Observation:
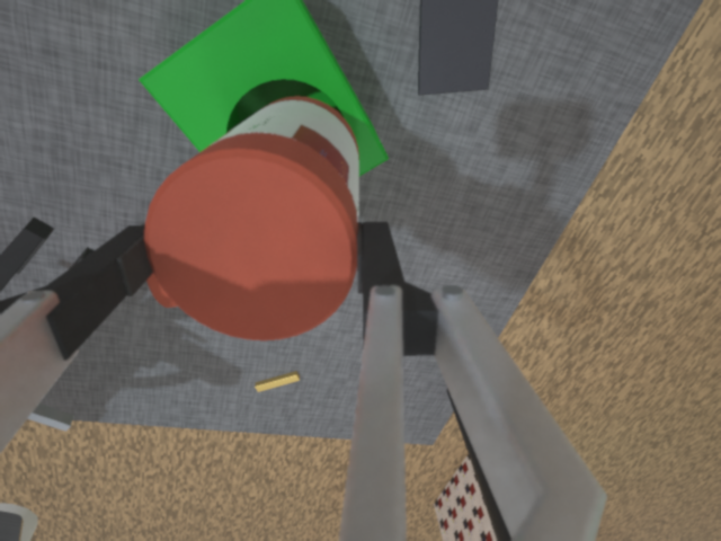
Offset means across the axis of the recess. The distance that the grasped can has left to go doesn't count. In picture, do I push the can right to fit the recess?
No
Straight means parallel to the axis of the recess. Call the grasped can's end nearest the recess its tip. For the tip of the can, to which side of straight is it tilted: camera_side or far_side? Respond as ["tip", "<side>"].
["tip", "far_side"]
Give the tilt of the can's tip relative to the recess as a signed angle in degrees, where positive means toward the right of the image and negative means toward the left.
+7°
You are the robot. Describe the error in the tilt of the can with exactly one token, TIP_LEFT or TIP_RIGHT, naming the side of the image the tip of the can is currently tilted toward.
TIP_RIGHT
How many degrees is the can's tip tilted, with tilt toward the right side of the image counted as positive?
7°
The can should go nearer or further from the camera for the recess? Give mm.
Nearer, 5 mm.
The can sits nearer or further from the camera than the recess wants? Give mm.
Further, 5 mm.
